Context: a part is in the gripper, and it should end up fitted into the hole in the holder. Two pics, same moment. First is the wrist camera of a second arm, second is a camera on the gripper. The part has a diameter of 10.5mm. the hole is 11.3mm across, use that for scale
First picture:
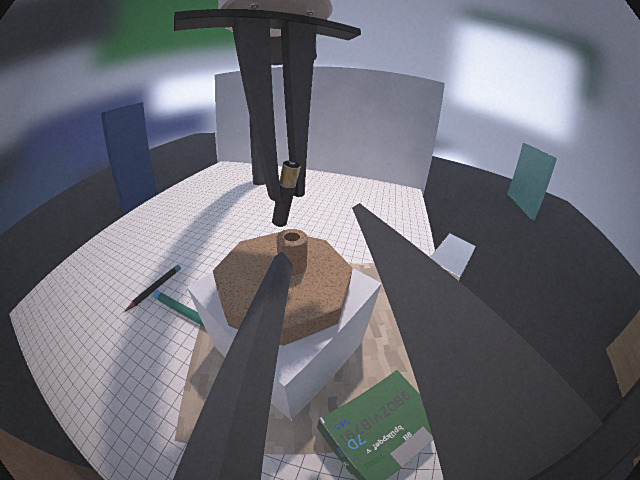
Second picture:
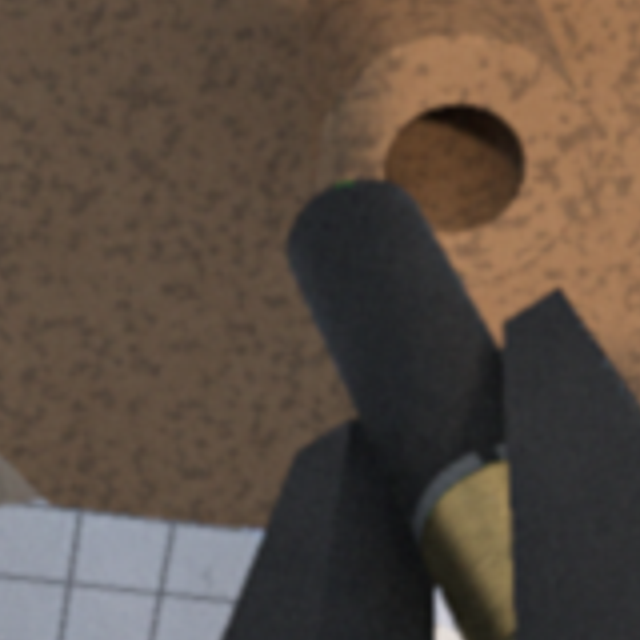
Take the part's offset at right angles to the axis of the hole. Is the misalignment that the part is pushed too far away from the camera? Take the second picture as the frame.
No

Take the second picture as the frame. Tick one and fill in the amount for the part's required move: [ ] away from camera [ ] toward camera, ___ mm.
Away from camera, 1.7 mm

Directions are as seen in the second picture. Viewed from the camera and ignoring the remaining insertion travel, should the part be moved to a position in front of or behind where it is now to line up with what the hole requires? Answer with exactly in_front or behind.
behind

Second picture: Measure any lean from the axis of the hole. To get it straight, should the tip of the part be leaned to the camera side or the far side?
Lean it 9° to the far side.

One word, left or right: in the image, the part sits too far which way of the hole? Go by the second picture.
left

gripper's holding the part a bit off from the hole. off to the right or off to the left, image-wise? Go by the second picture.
to the left

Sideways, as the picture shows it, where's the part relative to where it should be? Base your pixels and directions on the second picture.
Too far left

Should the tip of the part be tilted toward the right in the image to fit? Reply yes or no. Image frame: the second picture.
yes
